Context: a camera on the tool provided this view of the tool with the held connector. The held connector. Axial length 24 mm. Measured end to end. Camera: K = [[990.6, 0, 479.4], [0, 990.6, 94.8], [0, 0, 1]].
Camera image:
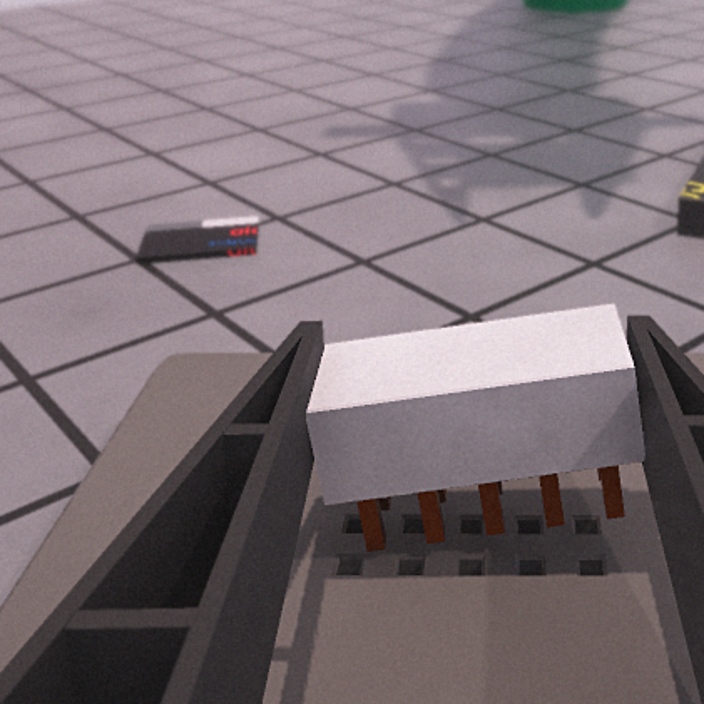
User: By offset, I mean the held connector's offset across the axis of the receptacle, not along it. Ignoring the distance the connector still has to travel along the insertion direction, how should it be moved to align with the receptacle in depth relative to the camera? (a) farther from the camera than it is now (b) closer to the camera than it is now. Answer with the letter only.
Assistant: b

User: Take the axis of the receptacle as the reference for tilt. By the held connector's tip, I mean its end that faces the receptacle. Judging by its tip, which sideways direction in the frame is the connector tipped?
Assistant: Right

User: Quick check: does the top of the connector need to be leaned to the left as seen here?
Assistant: No.

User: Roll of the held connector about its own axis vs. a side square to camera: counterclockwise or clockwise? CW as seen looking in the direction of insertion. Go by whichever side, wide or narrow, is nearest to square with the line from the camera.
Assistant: Clockwise

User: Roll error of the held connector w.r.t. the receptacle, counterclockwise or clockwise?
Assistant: Counterclockwise

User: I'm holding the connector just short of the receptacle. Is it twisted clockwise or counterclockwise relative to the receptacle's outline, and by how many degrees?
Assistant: Counterclockwise, 2 degrees.
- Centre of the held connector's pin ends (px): [494, 508]
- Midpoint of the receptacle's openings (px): [470, 543]
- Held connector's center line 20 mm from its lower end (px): [472, 379]
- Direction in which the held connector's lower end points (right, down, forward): [0.15, 0.96, 0.25]
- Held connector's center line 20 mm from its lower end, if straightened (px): [493, 378]
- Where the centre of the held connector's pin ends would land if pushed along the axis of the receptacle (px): [494, 533]
